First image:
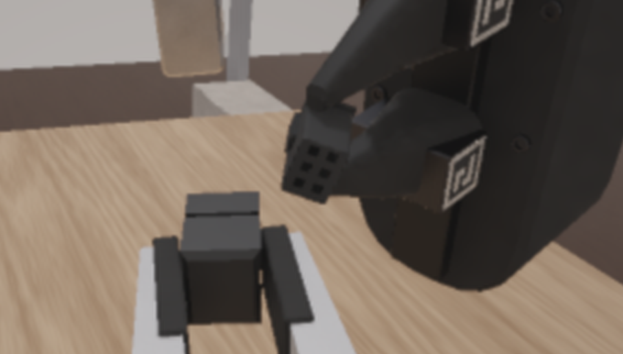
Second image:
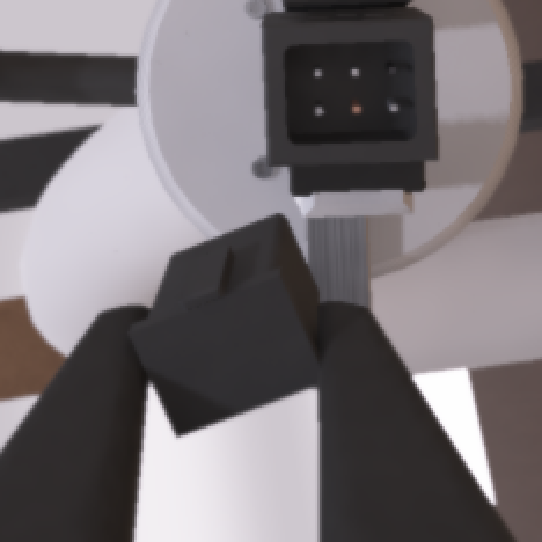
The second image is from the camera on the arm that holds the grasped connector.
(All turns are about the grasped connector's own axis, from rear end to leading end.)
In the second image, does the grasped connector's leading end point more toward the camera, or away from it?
away
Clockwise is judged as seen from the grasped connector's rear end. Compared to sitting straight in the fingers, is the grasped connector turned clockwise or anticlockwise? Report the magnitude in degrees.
anticlockwise, 20.5°
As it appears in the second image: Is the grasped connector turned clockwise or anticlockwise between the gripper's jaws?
anticlockwise
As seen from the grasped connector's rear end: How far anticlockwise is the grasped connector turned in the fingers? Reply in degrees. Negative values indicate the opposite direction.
20.5
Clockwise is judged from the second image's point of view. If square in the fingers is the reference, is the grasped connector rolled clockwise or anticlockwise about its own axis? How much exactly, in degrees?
anticlockwise, 20.5°
